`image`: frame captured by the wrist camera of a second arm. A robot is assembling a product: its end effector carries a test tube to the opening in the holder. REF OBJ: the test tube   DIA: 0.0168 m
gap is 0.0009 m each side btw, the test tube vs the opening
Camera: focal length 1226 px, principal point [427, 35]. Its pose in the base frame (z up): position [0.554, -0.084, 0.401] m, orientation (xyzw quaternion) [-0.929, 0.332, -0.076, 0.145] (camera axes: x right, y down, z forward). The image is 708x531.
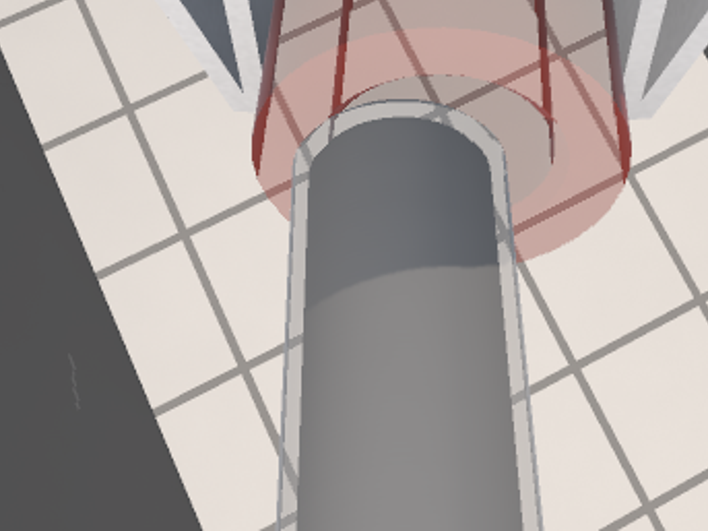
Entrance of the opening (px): [440, 163]
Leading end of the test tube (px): [399, 160]
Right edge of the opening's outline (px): [554, 166]
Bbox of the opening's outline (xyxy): [327, 85, 555, 231]
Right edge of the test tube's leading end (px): [494, 158]
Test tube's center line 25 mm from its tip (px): [408, 468]
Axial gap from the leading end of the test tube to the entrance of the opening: 1.5 mm
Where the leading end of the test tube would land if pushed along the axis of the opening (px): [400, 145]
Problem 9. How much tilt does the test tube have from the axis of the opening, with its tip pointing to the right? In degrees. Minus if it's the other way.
-3
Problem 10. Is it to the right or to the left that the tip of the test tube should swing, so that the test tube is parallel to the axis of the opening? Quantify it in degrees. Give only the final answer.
Right, 3°
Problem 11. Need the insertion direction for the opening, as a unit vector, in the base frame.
[0.60, 0.66, -0.45]
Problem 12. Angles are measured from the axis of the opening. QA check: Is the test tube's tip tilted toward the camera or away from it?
The tip is tilted 2° toward the camera.
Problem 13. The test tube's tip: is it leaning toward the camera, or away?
toward
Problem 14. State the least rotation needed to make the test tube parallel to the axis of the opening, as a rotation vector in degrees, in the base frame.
[-3, 0, -3]
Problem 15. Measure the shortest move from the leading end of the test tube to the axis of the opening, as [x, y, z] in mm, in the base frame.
[1.9, -2.9, -1.7]
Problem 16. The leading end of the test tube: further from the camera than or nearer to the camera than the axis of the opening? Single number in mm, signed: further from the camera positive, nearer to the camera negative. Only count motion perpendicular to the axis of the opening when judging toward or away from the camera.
-2.0
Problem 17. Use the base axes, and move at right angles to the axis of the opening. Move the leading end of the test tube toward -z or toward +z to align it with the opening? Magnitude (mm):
-z, 1.7 mm
